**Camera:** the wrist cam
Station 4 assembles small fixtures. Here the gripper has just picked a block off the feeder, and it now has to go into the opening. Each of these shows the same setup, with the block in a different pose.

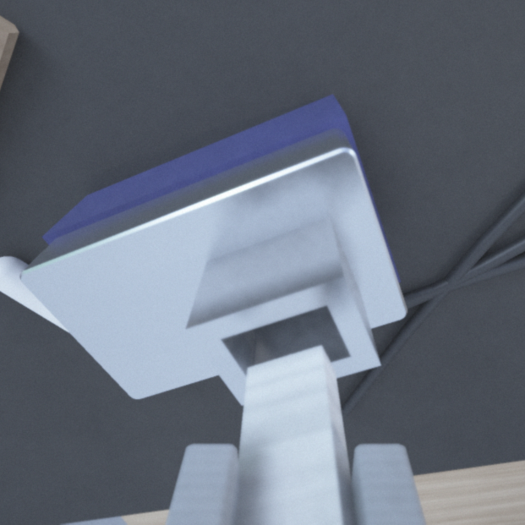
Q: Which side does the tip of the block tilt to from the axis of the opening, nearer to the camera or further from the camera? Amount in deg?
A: 0 deg
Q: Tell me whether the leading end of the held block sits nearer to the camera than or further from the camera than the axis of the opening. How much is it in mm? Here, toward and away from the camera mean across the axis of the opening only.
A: further, 2.1 mm
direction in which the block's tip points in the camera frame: [-0.03, -0.48, 0.88]
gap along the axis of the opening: 2.8 mm

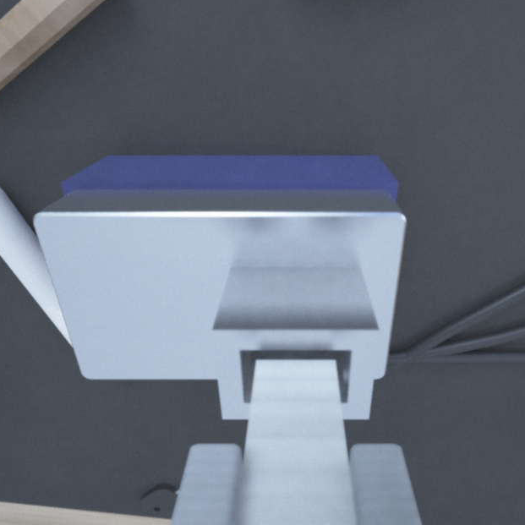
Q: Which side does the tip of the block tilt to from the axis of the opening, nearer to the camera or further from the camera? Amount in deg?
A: 0 deg
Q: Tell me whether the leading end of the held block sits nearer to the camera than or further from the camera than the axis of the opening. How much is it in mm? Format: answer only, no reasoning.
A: nearer, 3.2 mm
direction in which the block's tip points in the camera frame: [0.00, -0.41, 0.91]
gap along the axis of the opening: 1.5 mm

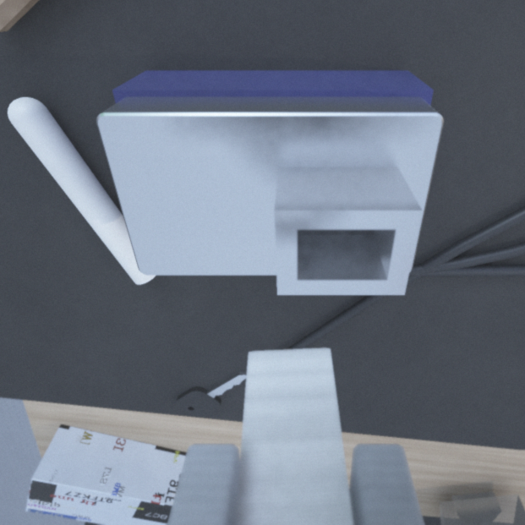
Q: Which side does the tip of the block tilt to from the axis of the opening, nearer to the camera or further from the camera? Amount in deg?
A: nearer, 3 deg
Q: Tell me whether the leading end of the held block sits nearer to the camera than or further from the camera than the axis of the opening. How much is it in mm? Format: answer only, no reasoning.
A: further, 6.5 mm
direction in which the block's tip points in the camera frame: [-0.04, -0.57, 0.82]
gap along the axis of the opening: 23.3 mm

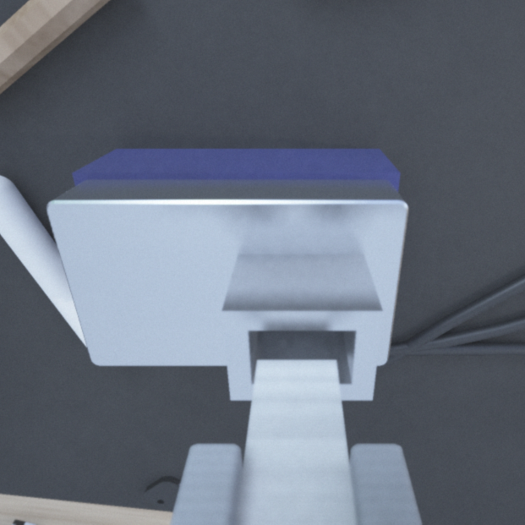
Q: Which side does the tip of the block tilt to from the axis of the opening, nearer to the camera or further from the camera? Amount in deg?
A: 0 deg
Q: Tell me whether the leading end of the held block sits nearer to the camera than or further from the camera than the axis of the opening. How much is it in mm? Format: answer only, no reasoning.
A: nearer, 1.5 mm
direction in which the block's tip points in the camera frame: [0.01, -0.41, 0.91]
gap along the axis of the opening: 5.2 mm

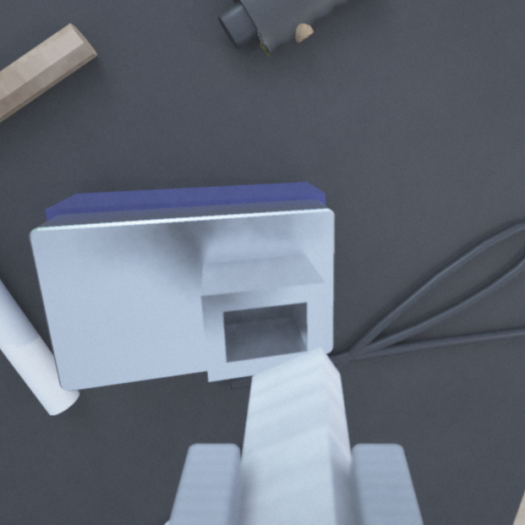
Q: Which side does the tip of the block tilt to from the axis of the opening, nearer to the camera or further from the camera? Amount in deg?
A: nearer, 7 deg
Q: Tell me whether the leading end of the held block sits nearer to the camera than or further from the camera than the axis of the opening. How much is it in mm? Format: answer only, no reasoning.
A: nearer, 5.2 mm
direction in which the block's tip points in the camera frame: [0.00, -0.42, 0.91]
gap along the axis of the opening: 25.7 mm

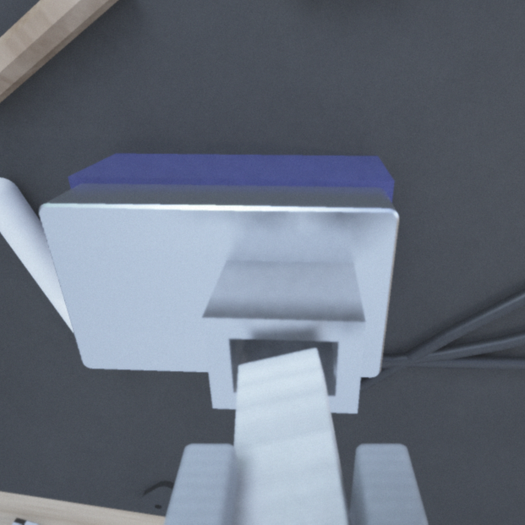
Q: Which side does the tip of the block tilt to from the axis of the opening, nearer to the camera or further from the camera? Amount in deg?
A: nearer, 4 deg
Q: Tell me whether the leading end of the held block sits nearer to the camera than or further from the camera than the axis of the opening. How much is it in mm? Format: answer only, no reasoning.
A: nearer, 3.7 mm
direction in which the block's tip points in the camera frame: [-0.09, -0.47, 0.88]
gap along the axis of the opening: 3.4 mm

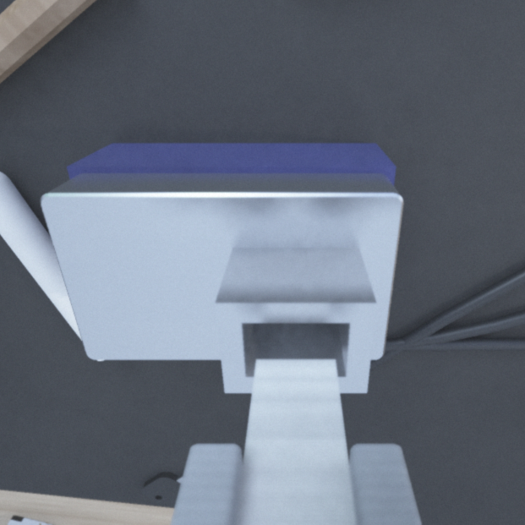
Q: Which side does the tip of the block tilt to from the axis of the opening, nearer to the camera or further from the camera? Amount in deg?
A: 0 deg
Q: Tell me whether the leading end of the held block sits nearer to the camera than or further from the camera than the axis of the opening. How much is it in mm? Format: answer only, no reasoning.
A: 0.0 mm
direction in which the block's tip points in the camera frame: [0.00, -0.42, 0.91]
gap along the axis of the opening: 5.7 mm

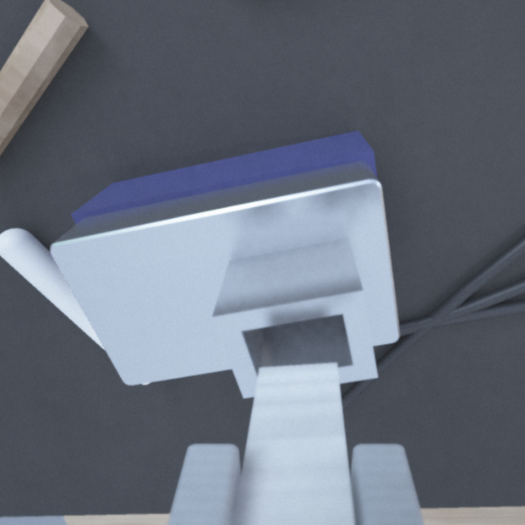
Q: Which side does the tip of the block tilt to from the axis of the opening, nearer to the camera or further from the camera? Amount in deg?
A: further, 5 deg
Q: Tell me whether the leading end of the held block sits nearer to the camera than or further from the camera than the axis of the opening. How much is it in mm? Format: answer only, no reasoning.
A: nearer, 0.2 mm
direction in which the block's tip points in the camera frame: [0.03, -0.34, 0.94]
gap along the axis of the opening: 8.4 mm
